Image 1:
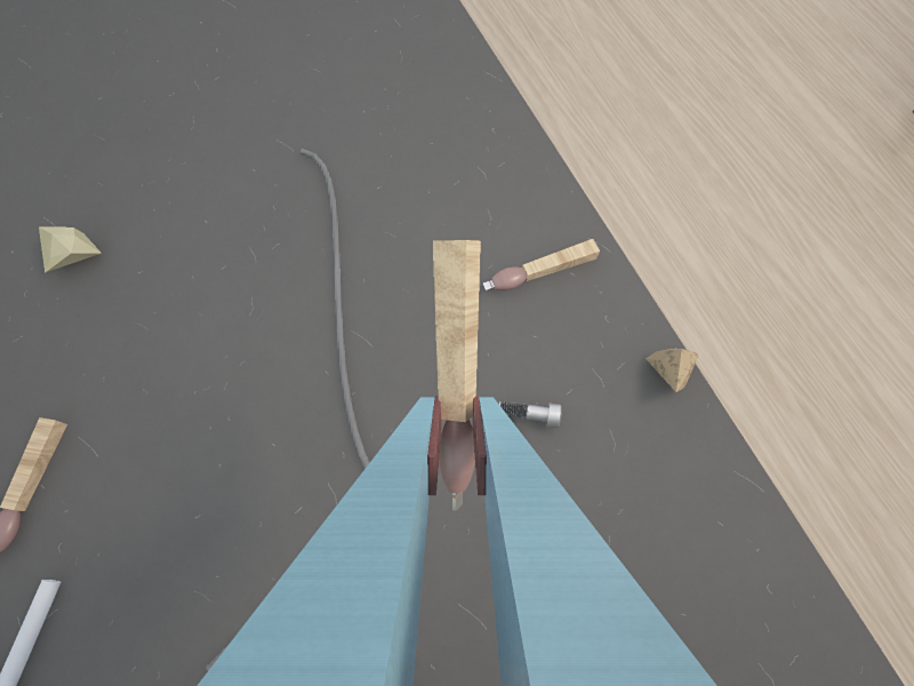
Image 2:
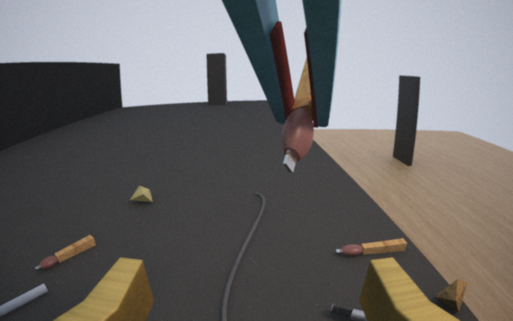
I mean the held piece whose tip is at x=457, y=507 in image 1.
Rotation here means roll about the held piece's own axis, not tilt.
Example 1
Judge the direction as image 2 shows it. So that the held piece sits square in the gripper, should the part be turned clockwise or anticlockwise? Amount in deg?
23.0° clockwise

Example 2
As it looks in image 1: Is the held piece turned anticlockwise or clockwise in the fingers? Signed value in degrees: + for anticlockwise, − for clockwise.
-23.0

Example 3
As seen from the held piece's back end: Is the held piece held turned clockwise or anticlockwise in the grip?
Clockwise
